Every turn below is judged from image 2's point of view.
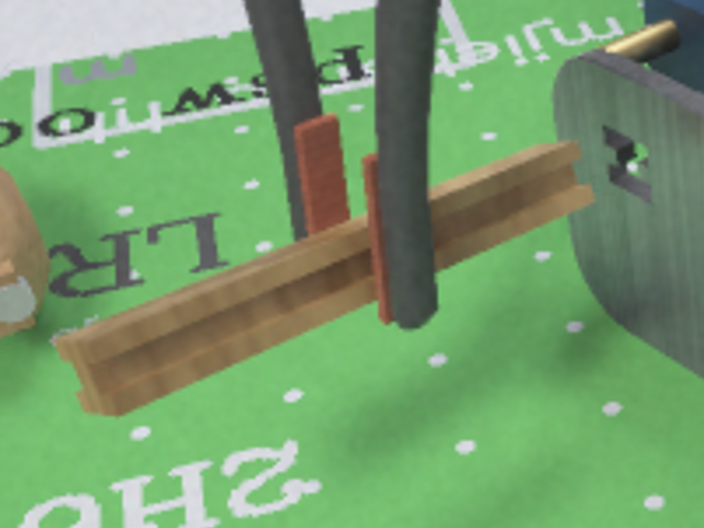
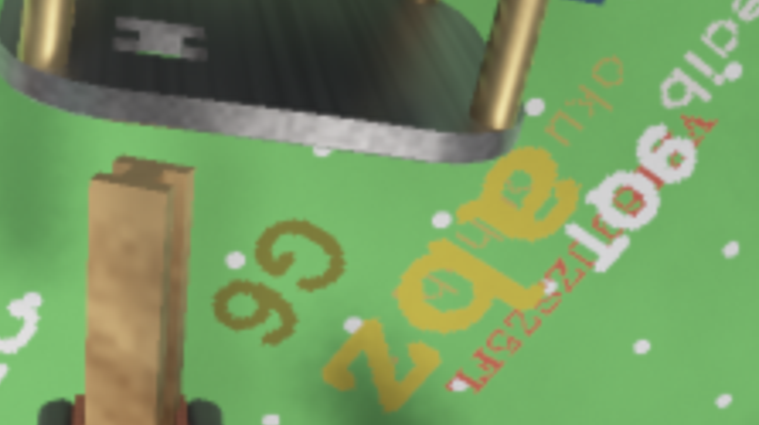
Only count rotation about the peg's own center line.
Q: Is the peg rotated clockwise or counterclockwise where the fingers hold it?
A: Clockwise
